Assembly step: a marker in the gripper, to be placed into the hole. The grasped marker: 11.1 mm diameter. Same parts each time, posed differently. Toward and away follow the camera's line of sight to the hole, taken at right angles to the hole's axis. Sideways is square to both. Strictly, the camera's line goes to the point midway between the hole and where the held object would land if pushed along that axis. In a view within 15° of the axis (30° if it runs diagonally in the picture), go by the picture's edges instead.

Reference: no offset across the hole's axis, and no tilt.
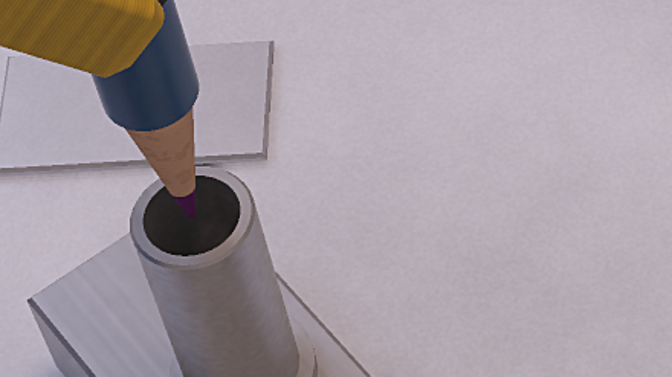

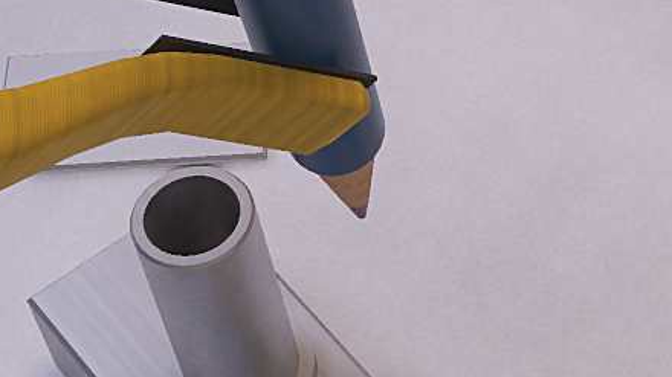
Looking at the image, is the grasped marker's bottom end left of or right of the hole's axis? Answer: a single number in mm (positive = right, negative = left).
19.5
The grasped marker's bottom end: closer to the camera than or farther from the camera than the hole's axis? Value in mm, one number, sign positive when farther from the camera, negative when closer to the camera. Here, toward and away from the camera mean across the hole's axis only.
-8.6
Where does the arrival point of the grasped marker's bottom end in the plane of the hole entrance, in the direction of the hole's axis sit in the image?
(364, 226)

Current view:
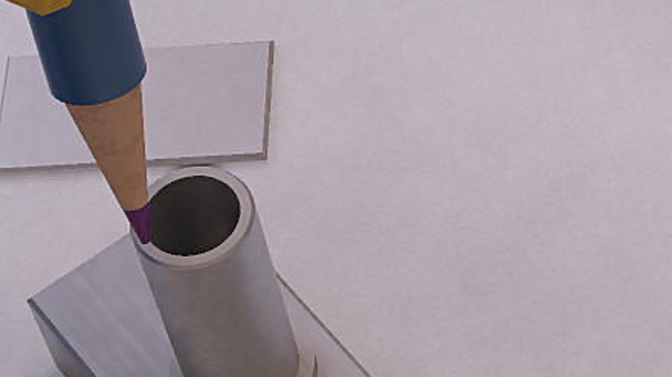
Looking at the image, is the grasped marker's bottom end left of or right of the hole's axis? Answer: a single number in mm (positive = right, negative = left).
-6.2
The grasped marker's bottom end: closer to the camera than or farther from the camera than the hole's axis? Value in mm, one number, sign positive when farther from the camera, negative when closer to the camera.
-4.5
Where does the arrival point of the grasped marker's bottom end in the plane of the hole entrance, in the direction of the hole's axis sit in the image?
(152, 260)
